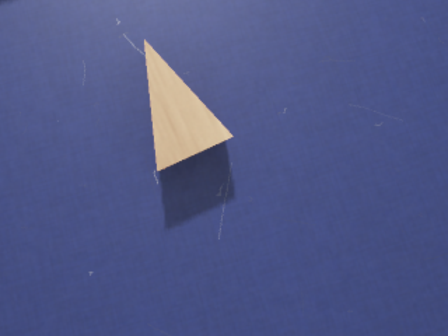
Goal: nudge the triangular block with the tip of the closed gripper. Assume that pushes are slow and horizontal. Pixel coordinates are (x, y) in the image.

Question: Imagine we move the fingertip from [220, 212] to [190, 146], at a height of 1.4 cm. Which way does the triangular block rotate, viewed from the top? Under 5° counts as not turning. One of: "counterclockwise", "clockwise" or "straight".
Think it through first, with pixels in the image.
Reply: In the image, it goes mostly up.
The center of mass is at [177, 117].
The push's line passes through the center of mass.
Pushing up, through the center of mass, slides it with almost no turn.
Answer: straight
